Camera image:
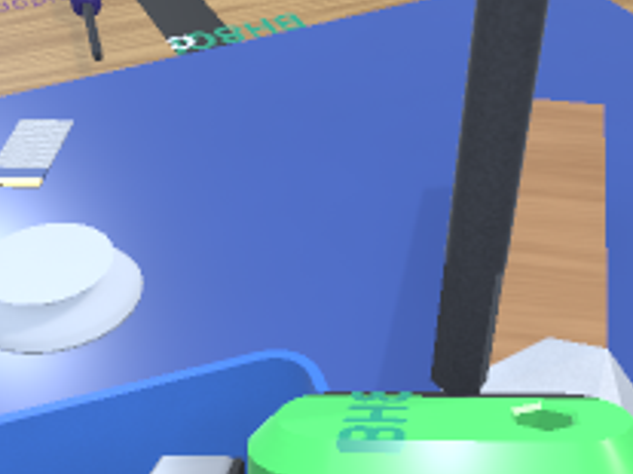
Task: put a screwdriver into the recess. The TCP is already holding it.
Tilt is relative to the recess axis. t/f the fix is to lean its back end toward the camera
false
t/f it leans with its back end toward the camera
true
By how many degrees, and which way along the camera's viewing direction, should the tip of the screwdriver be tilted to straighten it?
16.1° toward the camera
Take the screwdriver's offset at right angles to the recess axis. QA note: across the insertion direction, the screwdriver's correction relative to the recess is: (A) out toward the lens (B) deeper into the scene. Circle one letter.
A
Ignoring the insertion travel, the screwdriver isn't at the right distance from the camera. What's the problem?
It's too far from the camera.
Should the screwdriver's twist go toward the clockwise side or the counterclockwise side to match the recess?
counterclockwise
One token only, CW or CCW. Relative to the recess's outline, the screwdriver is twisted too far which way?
CW
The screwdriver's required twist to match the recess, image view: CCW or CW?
CCW
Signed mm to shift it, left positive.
-6.0 mm
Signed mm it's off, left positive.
6.0 mm
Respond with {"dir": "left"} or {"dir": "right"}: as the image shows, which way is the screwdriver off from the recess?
{"dir": "left"}
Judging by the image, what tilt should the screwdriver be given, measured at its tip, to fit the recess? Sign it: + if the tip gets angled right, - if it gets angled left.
6.7°
